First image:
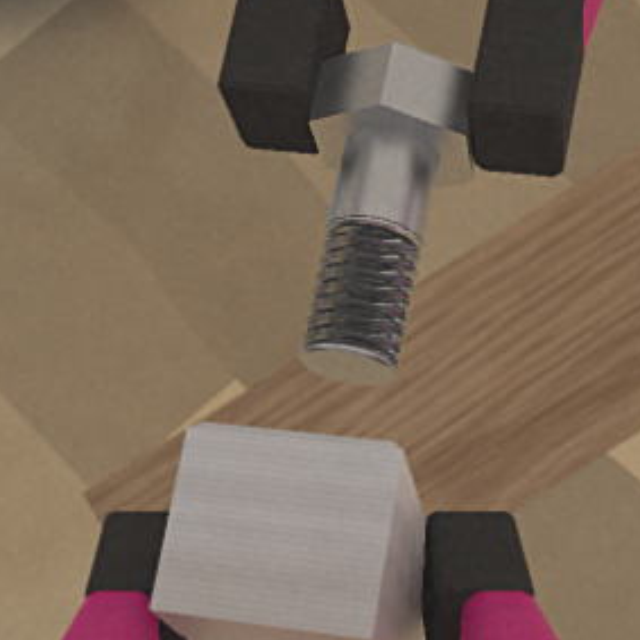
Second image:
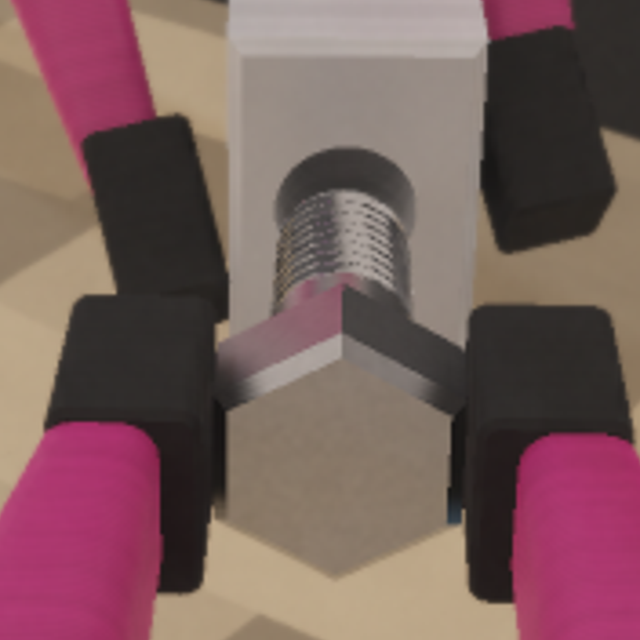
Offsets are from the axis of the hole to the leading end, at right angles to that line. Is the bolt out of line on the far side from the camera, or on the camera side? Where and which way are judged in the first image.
On the camera side, 3 mm.
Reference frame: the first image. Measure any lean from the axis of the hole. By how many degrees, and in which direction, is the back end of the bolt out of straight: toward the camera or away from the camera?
3°, toward the camera
